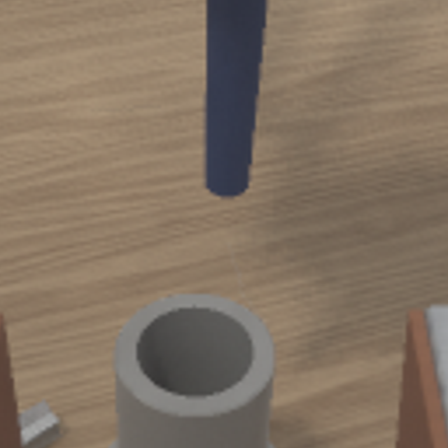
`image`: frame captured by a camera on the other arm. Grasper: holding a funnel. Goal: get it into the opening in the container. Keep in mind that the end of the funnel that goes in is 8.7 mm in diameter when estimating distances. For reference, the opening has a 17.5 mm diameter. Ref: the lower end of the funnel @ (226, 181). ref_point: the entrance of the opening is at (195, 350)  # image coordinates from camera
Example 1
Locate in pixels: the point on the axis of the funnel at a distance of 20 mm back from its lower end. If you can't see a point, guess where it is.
(232, 80)

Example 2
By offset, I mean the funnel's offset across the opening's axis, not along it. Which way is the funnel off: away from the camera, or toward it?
away

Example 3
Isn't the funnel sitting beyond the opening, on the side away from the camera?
Yes

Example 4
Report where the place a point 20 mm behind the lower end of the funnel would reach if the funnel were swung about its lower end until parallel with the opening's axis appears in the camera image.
(231, 77)

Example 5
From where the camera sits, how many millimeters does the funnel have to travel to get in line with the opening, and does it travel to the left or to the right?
4 mm, to the left

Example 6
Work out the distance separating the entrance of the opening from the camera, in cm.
18.6 cm

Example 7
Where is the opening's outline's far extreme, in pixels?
(197, 307)

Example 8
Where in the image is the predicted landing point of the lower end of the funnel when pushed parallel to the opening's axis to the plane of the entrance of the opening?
(223, 246)

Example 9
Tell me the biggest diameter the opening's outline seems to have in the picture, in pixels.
117

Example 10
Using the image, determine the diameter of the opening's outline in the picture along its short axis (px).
89

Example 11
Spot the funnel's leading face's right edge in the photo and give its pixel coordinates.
(249, 182)

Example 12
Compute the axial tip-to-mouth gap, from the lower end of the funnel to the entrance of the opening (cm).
1.4
